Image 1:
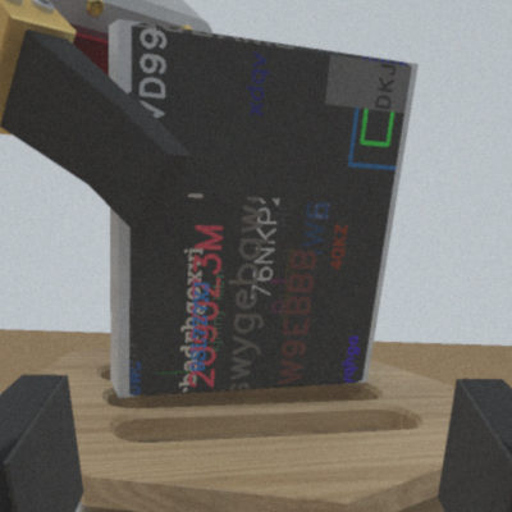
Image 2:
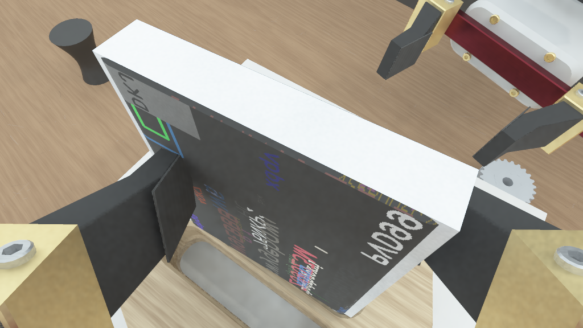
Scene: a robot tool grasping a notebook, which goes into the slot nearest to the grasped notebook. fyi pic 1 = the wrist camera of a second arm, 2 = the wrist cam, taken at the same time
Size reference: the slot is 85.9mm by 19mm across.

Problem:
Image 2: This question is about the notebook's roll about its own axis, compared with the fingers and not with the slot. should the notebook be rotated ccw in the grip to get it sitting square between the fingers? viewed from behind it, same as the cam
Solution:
yes
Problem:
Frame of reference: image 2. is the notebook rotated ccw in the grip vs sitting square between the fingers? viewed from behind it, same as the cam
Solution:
no
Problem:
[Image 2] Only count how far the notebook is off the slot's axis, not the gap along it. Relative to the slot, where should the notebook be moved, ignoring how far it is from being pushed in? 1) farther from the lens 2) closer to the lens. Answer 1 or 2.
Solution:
1
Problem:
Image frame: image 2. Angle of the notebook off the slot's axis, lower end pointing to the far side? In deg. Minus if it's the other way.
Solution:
-3
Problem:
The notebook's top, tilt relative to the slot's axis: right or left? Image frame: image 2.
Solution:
right
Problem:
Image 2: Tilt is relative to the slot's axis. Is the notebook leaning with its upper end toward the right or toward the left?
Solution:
Its upper end is leaning toward the right.
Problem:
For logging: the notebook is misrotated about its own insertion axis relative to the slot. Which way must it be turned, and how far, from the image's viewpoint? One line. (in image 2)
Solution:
clockwise 5 degrees
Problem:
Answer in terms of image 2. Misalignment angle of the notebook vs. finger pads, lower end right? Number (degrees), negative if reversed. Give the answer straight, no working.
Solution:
-2
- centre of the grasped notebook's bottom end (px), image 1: (246, 381)
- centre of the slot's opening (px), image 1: (249, 392)
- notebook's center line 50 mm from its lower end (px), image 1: (259, 217)
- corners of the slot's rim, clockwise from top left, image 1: (105, 387), (361, 380), (387, 397), (110, 407)
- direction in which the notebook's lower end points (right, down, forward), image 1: [-0.08, 0.92, 0.39]
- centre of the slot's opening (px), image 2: (278, 243)
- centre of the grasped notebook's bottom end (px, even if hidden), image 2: (271, 251)
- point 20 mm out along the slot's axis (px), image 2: (277, 229)
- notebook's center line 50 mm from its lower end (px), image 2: (268, 199)
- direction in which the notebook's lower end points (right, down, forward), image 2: [-0.03, 0.54, 0.84]
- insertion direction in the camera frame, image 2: [0.00, 0.49, 0.87]
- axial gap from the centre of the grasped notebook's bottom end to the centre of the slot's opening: 2.0 mm
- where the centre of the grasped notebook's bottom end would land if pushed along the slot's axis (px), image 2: (271, 252)
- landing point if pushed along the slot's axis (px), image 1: (245, 387)
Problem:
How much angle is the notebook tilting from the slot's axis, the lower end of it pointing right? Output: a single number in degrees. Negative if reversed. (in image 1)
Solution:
-1
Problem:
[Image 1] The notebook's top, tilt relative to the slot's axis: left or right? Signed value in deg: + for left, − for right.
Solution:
-1
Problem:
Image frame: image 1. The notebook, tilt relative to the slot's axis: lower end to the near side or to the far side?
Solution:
far side
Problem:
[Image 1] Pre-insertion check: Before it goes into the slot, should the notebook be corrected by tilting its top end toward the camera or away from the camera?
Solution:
Its top end should be tilted 3° away from the camera.
